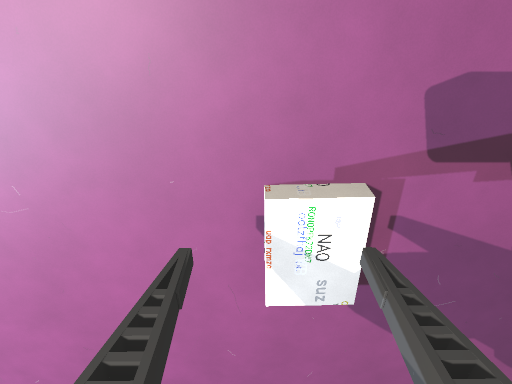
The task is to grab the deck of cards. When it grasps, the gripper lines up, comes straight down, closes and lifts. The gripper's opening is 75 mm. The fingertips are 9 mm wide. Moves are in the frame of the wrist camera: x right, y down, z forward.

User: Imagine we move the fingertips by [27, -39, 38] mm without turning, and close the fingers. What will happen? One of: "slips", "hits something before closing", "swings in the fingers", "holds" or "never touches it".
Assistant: never touches it
